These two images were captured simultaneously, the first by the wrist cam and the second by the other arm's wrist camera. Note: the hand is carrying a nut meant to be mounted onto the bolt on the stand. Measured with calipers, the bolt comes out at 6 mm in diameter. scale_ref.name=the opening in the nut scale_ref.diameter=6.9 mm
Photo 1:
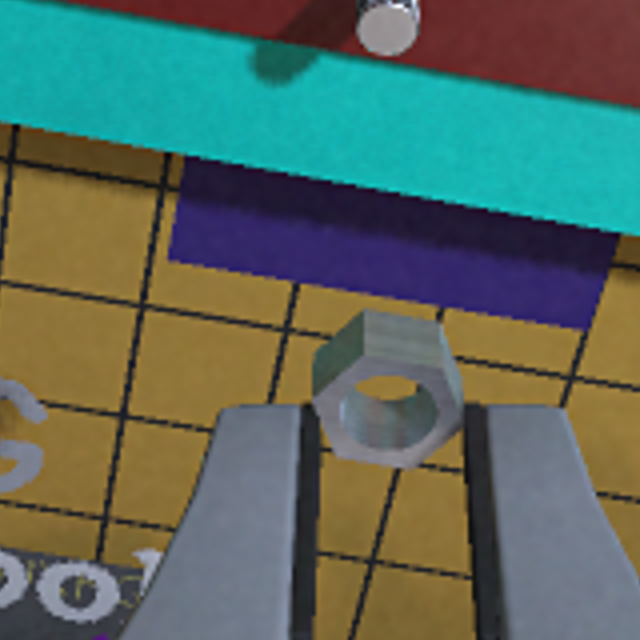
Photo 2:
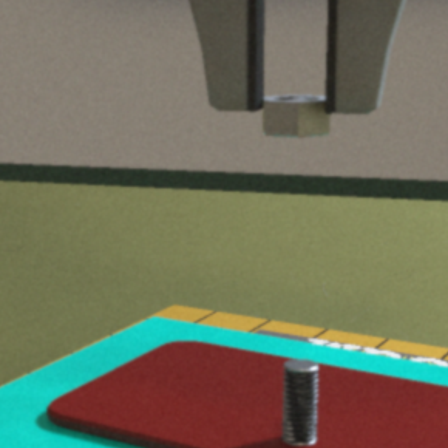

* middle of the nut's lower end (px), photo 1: (388, 363)
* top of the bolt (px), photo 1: (387, 30)
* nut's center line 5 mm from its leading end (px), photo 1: (388, 412)
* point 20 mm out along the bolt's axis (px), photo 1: (389, 152)
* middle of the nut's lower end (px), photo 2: (295, 133)
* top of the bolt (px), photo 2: (300, 364)
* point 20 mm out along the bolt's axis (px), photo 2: (303, 246)
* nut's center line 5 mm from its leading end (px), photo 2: (296, 98)
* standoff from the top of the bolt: 38.6 mm
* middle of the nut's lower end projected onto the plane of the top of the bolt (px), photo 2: (290, 375)
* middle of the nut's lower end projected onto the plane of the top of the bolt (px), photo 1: (384, 82)

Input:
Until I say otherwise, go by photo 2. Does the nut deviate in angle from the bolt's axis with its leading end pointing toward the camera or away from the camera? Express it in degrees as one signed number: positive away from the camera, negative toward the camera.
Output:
0.0

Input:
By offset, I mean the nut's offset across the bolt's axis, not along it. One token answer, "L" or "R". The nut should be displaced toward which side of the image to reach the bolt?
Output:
R

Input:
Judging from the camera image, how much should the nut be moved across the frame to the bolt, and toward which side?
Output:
1.6 mm toward the right

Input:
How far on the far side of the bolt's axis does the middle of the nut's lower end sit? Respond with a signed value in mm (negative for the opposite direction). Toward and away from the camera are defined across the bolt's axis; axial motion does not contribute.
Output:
-5.5

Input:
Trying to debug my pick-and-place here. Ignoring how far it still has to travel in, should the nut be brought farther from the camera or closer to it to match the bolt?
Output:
Farther
